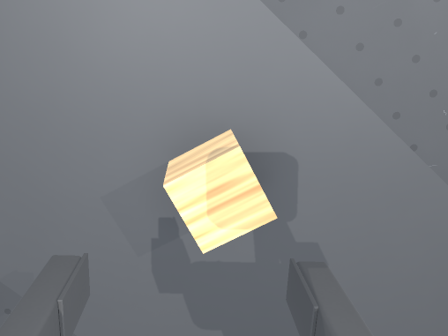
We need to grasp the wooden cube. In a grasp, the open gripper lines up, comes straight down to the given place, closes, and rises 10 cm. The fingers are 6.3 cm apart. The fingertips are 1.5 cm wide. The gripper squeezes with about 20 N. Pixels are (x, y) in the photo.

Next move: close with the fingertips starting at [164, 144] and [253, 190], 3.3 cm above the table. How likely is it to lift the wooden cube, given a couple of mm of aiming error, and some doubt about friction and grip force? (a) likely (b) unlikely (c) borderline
b
